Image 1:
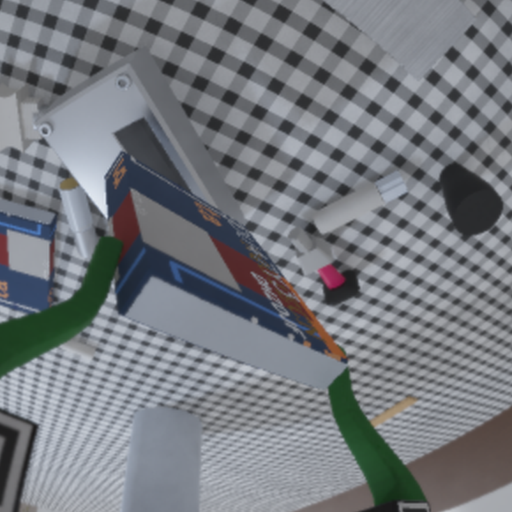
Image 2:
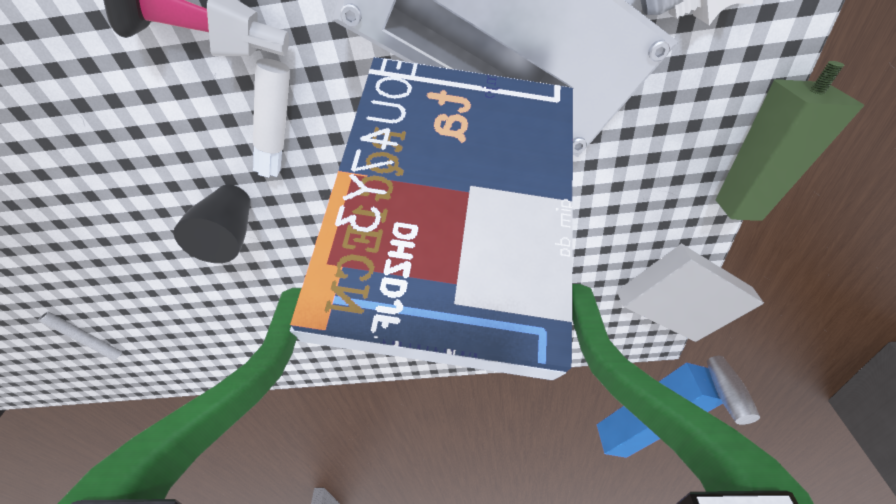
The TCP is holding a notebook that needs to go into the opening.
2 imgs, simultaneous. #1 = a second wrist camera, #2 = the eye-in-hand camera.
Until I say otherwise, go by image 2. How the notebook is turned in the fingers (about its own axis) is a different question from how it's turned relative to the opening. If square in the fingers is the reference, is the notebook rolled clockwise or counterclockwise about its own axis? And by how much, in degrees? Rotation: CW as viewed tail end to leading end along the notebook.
4 degrees clockwise

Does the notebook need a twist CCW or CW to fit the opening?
It needs a 24° twist CW.

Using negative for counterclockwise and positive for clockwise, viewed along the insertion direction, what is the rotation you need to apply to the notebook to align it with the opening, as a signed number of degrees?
+24°

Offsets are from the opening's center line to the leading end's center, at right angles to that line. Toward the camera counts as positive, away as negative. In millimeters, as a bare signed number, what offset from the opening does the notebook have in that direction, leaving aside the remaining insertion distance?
-3.1

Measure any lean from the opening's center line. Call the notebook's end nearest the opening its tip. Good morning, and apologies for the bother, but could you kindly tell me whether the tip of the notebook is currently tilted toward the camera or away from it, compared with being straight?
Toward

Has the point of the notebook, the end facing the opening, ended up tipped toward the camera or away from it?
Toward the camera
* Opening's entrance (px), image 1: (169, 187)
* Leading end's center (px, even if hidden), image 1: (178, 201)
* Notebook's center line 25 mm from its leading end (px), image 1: (190, 225)
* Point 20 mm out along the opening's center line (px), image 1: (162, 213)
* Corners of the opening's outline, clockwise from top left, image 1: (113, 133), (143, 117), (219, 236), (191, 246)
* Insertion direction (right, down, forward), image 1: [-0.01, -0.69, 0.73]
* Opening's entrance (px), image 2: (482, 60)
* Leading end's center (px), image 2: (471, 85)
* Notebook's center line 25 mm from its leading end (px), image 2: (463, 139)
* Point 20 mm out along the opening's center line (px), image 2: (486, 81)
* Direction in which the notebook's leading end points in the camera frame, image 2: [0.14, -0.89, 0.44]
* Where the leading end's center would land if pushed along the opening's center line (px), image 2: (469, 72)
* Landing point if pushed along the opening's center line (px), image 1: (181, 186)
